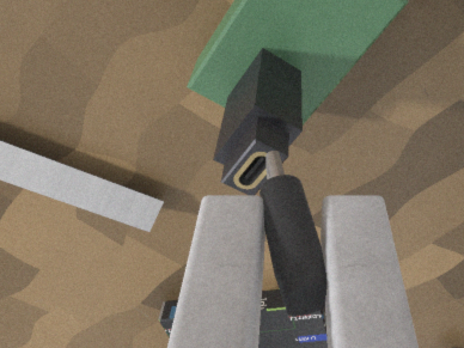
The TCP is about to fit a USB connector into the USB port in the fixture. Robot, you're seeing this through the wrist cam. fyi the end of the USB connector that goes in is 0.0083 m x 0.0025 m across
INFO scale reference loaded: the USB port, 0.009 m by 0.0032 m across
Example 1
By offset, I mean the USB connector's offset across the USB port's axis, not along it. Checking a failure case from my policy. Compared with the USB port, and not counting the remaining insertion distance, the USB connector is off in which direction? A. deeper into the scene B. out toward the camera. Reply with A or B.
B

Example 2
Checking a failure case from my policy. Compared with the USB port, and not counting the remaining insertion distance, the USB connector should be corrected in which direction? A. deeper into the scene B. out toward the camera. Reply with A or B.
A

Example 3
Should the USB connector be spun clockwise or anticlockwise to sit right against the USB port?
clockwise

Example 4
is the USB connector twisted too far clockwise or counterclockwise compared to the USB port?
counterclockwise

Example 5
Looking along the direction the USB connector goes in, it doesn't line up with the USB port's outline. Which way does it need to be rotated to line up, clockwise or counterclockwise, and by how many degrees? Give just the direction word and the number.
clockwise 34

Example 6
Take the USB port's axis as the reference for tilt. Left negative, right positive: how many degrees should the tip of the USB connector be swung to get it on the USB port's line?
14°

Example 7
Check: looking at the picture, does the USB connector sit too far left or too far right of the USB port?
Too far right

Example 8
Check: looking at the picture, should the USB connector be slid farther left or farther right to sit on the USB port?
Farther left

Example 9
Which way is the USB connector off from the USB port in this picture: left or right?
right

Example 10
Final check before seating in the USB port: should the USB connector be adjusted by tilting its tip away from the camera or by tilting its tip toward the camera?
It should be adjusted by tilting its tip 7° away from the camera.
